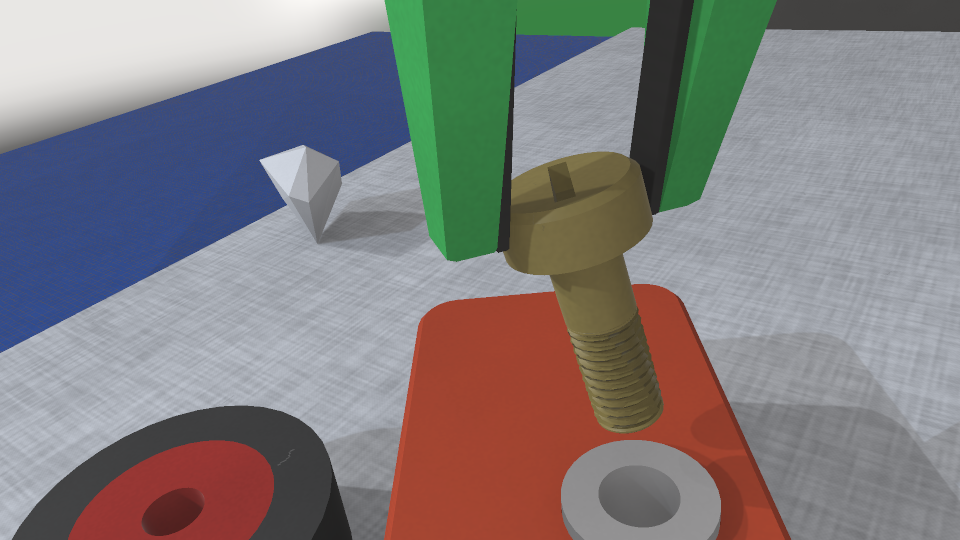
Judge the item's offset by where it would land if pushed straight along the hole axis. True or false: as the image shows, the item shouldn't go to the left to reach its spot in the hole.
True
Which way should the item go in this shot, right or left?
It should go right.
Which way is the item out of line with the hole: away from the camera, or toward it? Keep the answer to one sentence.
It is out of line away from the camera.
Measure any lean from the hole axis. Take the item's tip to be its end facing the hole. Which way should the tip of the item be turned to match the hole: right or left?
Left
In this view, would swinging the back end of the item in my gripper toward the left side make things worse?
Yes
